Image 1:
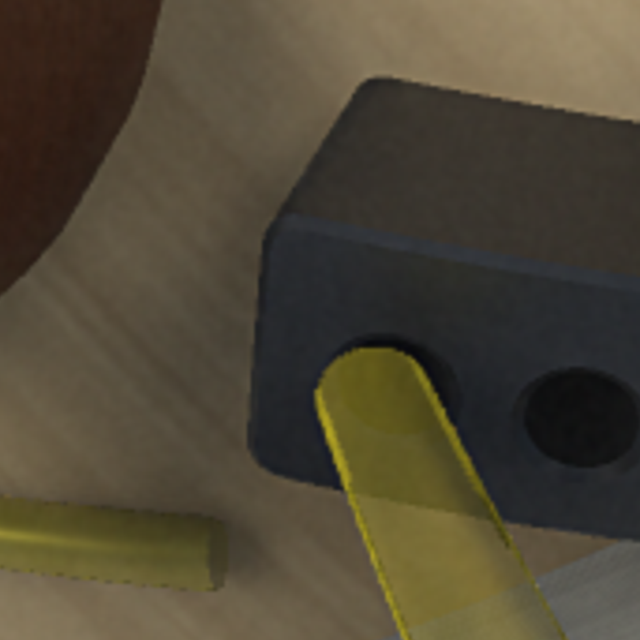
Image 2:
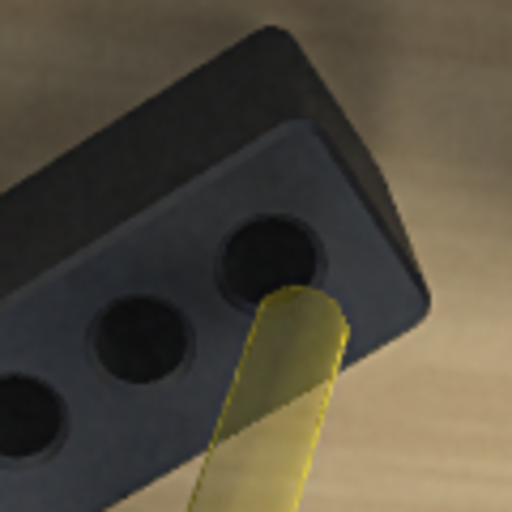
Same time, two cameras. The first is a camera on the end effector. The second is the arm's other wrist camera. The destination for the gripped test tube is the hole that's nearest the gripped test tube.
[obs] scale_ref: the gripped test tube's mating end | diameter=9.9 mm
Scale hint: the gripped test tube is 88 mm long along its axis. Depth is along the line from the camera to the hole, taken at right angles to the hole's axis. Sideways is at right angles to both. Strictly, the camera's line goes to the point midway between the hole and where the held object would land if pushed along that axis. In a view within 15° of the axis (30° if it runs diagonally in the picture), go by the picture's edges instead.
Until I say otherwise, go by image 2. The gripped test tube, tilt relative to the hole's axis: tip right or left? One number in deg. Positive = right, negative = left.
18.4
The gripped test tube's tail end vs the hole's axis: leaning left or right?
Left
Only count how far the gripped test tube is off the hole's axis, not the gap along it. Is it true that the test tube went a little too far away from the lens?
Yes
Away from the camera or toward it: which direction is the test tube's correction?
Toward the camera.
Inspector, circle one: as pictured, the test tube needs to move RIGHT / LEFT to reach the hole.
Left
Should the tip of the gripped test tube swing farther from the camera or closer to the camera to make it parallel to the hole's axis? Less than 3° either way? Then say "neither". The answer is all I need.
Farther
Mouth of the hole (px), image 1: (392, 393)
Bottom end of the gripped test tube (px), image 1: (371, 392)
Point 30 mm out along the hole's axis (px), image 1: (326, 580)
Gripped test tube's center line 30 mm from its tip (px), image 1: (458, 588)
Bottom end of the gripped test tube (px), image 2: (303, 319)
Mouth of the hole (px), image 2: (270, 266)
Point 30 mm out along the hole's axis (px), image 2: (292, 384)
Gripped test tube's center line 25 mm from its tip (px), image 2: (253, 476)
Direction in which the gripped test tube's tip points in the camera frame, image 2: [0.29, -0.59, 0.75]
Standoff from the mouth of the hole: 8 mm
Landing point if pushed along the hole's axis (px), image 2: (297, 292)
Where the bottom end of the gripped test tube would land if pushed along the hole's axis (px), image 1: (386, 351)
